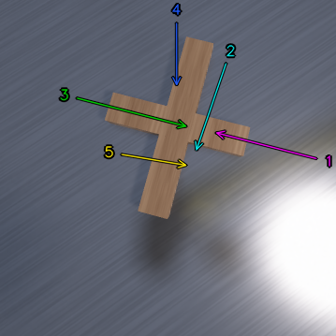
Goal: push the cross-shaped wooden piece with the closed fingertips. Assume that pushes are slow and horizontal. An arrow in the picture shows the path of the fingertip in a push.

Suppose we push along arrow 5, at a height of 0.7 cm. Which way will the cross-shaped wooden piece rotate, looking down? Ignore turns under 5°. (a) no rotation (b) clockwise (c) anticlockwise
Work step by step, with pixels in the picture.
The push goes from [121, 154] to [185, 165].
In the picture, it goes mostly right.
The center of mass is at [177, 125].
The push's line passes below the center of mass.
Pushing right, below the center of mass, turns it counterclockwise.
Answer: c
